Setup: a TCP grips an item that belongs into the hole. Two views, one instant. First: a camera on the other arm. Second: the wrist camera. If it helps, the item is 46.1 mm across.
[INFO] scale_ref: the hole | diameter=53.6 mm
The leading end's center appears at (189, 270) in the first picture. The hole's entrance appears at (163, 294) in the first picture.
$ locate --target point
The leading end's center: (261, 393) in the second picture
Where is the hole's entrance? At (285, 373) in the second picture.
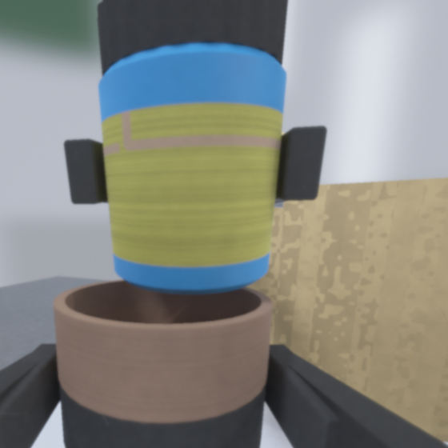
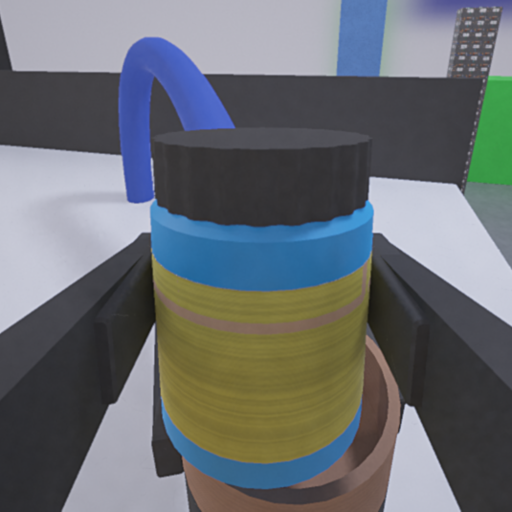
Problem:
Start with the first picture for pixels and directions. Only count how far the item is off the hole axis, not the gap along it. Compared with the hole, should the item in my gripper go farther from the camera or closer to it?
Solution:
It should go closer to the camera.
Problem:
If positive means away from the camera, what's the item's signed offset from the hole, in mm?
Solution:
+9.5 mm
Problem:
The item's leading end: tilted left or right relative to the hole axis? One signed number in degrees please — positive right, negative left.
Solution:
2
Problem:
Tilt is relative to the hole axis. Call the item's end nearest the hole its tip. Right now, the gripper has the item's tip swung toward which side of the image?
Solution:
Right
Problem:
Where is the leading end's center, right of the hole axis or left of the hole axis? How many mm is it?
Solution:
Right, 7.7 mm
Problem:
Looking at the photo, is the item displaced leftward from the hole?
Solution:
No
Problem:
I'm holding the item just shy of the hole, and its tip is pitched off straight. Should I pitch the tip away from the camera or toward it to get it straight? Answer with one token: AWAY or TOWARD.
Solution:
TOWARD
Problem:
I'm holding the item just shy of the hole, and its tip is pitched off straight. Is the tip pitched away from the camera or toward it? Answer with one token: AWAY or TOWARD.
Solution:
AWAY
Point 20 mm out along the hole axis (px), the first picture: (163, 222)
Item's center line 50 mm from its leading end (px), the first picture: (190, 80)
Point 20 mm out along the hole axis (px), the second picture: (286, 314)
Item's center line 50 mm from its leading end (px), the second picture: (261, 192)
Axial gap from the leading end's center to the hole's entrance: 5.7 mm
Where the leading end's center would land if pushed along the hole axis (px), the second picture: (261, 410)
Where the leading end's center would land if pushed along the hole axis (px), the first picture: (189, 288)
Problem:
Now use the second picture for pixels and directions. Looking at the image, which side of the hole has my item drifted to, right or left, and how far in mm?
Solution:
Left, 6.1 mm
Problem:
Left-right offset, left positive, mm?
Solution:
6.1 mm
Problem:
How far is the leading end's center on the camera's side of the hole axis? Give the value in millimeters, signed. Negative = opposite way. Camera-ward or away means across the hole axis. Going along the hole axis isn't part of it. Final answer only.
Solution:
10.6
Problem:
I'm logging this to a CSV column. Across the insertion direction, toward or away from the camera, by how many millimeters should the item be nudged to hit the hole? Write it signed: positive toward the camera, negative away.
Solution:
-10.6
